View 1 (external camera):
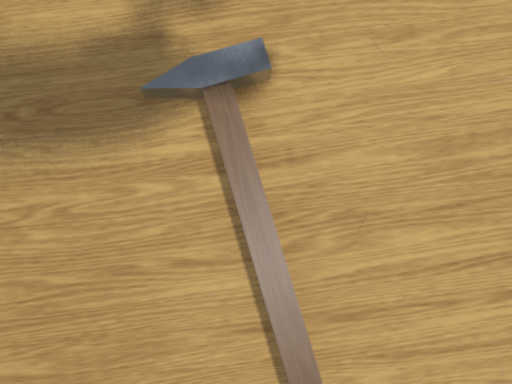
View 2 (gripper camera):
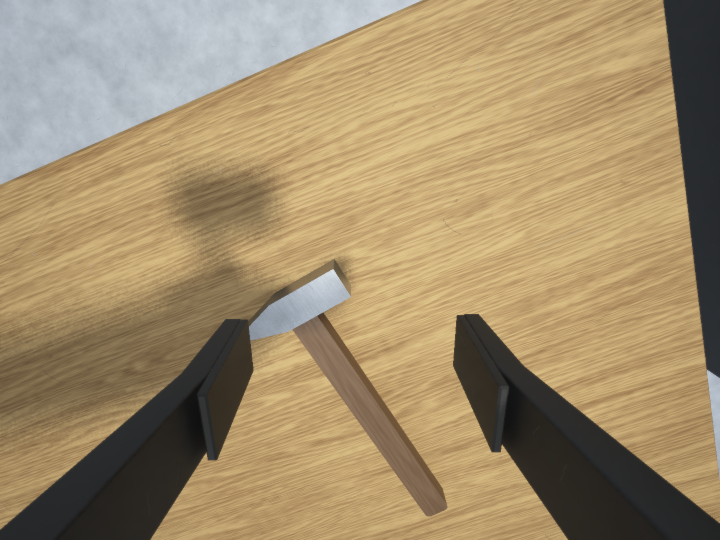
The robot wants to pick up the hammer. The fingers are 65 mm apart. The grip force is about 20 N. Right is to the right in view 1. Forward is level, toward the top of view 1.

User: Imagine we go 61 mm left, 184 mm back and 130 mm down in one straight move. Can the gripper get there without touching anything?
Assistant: Yes.
